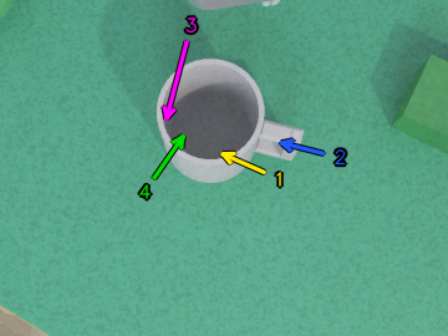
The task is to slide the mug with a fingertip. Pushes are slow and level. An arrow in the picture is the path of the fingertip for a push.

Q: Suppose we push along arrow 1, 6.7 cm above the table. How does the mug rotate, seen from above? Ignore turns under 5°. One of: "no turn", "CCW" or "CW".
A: CW

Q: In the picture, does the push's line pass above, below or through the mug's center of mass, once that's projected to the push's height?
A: Below it

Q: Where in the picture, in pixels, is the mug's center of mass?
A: (219, 128)
